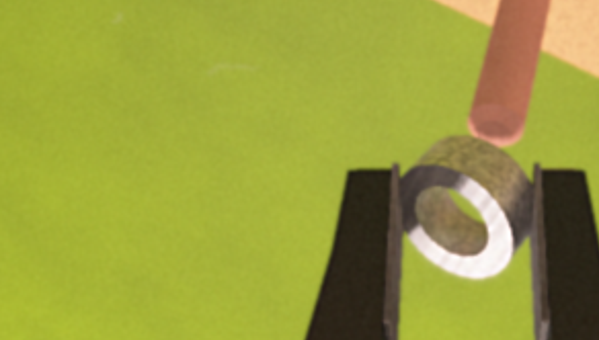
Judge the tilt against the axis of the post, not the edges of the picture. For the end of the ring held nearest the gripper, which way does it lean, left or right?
left

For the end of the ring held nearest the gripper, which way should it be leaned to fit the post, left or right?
right

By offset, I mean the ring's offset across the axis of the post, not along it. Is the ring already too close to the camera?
No

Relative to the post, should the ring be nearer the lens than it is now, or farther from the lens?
Nearer

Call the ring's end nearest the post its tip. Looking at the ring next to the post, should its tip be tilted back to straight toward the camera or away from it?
Its tip should be tilted back toward the camera.

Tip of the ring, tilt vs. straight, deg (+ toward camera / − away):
-4°
